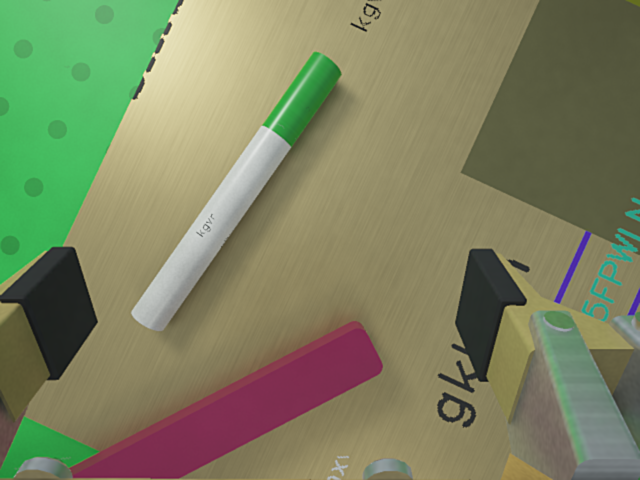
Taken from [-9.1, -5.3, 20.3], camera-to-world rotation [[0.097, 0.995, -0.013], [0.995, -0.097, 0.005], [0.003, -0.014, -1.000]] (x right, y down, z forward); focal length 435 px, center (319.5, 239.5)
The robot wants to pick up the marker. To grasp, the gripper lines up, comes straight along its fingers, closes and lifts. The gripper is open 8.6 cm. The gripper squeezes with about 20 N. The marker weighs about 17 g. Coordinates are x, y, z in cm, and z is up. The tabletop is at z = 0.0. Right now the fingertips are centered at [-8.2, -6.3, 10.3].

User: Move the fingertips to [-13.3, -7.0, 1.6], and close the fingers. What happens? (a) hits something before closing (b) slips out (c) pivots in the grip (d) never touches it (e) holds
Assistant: b
